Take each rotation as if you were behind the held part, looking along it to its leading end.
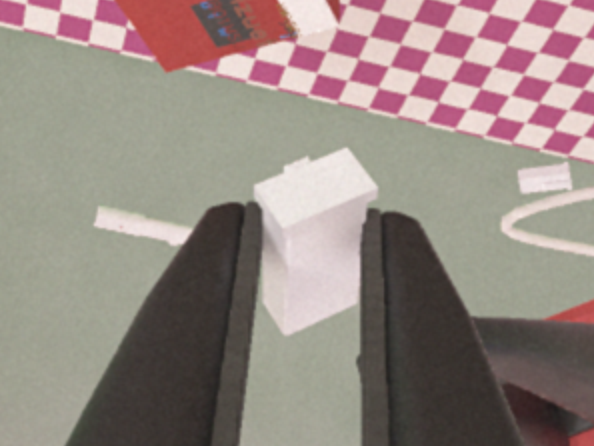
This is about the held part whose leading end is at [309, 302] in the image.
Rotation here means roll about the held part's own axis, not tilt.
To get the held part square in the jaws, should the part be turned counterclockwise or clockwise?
clockwise
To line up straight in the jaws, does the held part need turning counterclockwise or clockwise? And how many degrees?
clockwise, 32°
